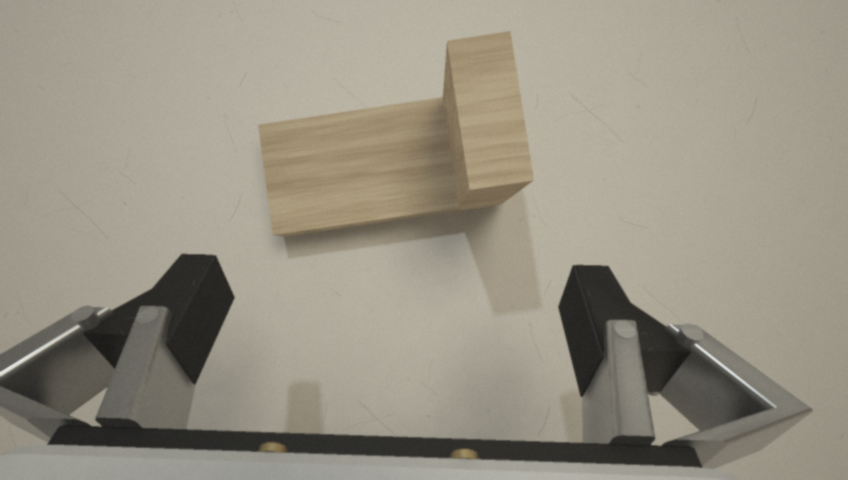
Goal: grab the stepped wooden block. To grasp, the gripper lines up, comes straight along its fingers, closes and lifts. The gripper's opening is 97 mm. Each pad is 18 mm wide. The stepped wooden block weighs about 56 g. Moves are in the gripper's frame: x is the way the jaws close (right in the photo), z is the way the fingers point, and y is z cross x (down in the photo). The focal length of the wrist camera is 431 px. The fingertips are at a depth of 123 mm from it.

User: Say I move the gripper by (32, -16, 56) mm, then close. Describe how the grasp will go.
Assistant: It's held firmly, and lifts cleanly.

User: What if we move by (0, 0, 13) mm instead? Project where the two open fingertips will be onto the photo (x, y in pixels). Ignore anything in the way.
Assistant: (242, 245) and (555, 253)

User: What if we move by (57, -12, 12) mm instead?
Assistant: (426, 222) and (767, 231)

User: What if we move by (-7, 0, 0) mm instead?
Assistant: (200, 276) and (538, 285)

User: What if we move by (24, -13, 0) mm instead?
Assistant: (301, 246) and (668, 256)

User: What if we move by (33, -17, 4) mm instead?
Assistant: (335, 226) and (704, 236)

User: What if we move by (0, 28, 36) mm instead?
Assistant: (281, 257) and (528, 264)

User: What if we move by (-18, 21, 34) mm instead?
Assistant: (228, 248) and (485, 255)
